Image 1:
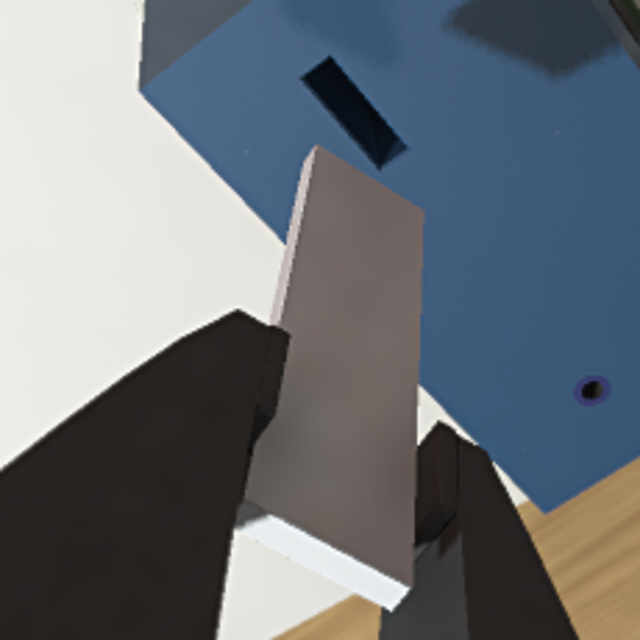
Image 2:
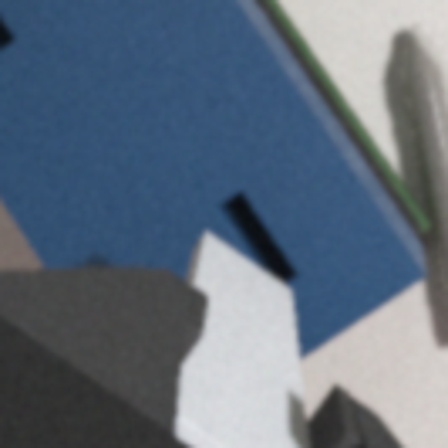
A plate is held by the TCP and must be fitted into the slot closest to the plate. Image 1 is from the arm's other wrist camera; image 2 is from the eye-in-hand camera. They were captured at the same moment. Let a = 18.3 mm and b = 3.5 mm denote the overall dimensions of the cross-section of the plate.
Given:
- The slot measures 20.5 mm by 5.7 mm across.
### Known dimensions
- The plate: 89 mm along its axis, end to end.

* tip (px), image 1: (364, 186)
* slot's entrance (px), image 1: (356, 114)
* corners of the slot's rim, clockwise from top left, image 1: (302, 78), (330, 56), (408, 149), (380, 169)
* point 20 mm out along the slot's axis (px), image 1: (367, 173)
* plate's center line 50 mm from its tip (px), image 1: (344, 353)
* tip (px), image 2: (242, 268)
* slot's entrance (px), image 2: (257, 241)
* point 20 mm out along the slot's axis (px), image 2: (243, 251)
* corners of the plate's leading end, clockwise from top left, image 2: (206, 231), (290, 290), (279, 306), (194, 247)
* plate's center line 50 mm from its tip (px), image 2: (238, 354)
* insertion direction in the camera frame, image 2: [0.15, -0.02, 0.99]
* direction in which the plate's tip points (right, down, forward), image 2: [0.02, -0.13, 0.99]
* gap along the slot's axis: 28 mm
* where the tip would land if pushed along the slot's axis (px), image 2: (262, 252)
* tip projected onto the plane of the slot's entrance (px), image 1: (348, 102)
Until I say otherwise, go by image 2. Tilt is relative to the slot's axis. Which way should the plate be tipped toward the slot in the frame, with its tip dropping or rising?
dropping
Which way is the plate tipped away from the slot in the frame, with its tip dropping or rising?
rising
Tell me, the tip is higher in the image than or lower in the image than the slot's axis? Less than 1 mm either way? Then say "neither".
lower
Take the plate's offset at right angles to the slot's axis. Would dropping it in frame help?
No
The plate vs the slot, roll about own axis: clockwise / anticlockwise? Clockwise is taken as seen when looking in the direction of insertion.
anticlockwise
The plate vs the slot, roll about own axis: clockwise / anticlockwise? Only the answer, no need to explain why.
anticlockwise
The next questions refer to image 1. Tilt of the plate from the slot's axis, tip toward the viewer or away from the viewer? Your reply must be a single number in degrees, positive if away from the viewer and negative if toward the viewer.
+7
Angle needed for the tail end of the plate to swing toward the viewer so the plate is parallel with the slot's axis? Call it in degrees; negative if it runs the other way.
-7
